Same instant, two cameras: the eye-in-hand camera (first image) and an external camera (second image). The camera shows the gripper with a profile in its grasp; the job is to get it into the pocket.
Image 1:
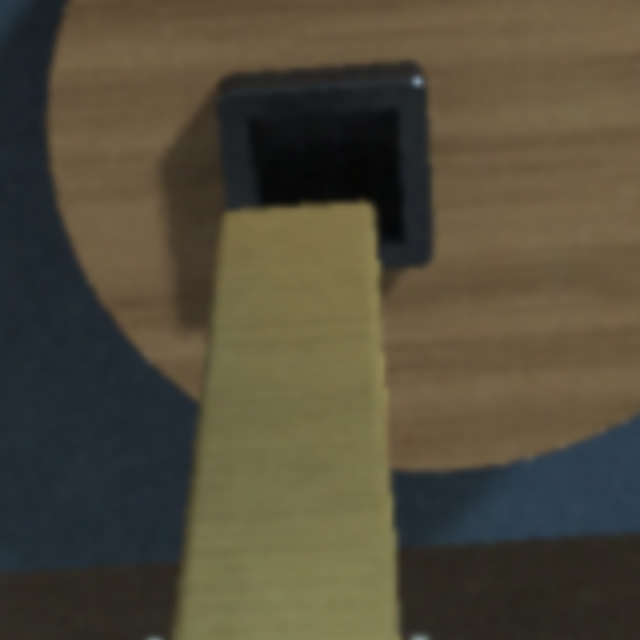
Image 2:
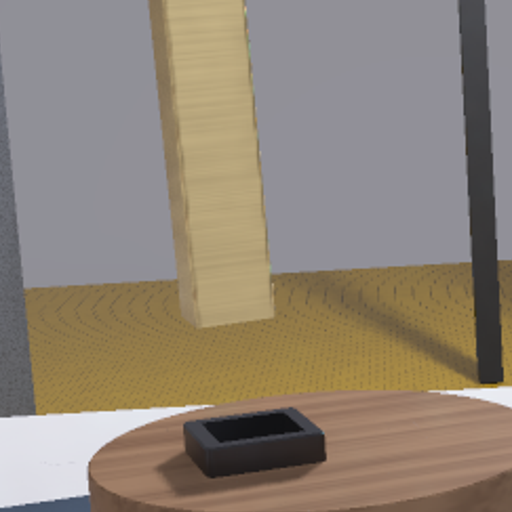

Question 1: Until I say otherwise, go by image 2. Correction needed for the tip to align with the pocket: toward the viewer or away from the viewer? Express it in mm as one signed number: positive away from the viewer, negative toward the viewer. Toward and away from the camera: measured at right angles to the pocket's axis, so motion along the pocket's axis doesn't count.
1
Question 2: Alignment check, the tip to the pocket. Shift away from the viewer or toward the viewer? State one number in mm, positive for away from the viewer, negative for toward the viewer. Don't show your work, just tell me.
1
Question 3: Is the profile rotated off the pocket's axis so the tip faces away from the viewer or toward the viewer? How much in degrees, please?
0°
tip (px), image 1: [302, 275]
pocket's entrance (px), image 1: [327, 183]
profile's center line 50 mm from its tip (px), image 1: [294, 580]
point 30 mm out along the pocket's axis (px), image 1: [334, 313]
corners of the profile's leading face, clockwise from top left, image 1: [219, 212], [373, 202], [382, 336], [233, 346]
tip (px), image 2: [227, 316]
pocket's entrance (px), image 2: [252, 426]
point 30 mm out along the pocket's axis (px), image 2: [240, 271]
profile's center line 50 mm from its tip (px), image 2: [200, 48]
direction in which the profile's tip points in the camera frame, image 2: [0.08, 0.98, 0.18]
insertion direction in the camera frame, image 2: [0.06, 0.98, 0.18]
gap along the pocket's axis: 22 mm
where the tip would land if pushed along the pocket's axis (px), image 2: [236, 428]
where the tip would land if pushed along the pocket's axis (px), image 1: [299, 184]
